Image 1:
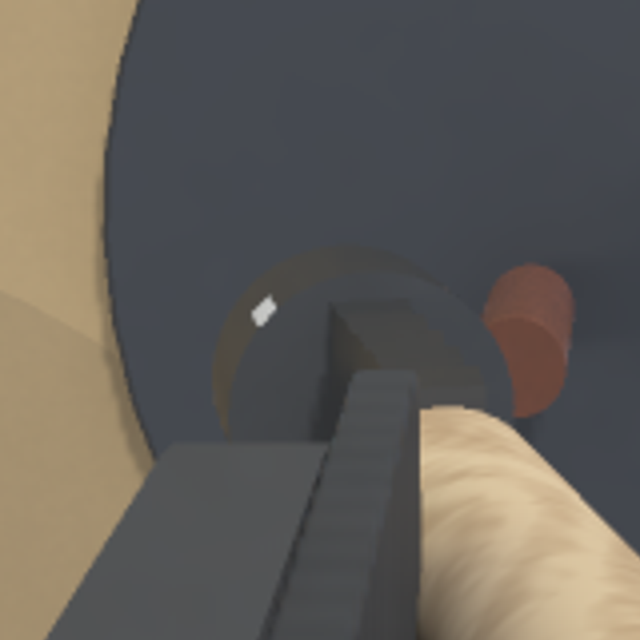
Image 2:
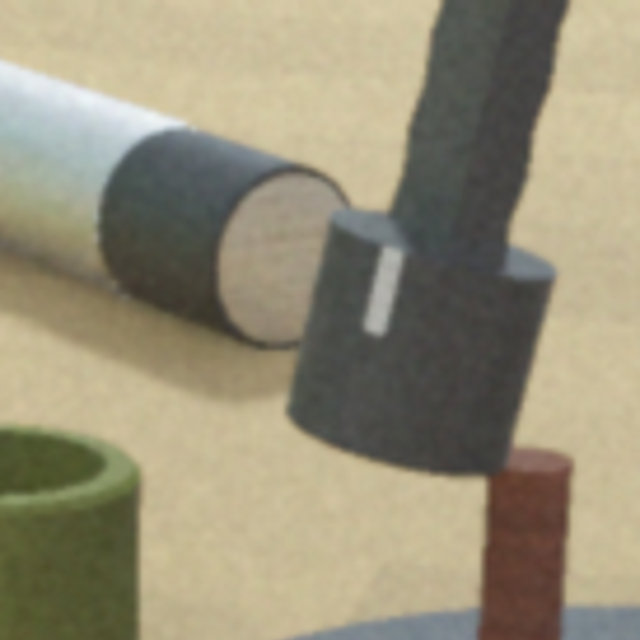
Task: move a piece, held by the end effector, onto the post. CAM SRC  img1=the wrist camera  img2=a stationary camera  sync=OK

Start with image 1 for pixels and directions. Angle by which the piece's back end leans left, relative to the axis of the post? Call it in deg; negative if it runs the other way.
-11.7

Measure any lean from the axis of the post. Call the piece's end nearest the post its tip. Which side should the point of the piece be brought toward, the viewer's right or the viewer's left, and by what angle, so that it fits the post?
The viewer's right, 11.7°

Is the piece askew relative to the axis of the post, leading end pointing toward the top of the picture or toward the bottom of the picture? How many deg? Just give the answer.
up, 0.4 deg

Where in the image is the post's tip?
[515, 368]

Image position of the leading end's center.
[345, 375]

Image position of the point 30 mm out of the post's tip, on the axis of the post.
[489, 468]

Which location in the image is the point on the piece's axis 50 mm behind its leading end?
[496, 583]

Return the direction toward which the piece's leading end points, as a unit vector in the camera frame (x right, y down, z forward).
[-0.19, -0.14, 0.97]

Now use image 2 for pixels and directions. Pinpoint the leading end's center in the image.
[395, 442]

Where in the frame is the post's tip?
[530, 458]

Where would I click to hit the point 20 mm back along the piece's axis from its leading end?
[476, 112]

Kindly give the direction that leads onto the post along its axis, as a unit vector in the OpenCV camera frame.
[-0.04, 0.88, 0.47]

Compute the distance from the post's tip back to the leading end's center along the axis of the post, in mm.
2 mm

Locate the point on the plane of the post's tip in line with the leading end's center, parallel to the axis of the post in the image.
[394, 466]

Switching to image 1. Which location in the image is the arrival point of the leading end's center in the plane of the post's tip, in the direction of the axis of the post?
[347, 371]

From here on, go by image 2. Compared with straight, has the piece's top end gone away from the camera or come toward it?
Away

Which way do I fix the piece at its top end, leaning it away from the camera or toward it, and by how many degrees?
Toward the camera, 3.5°
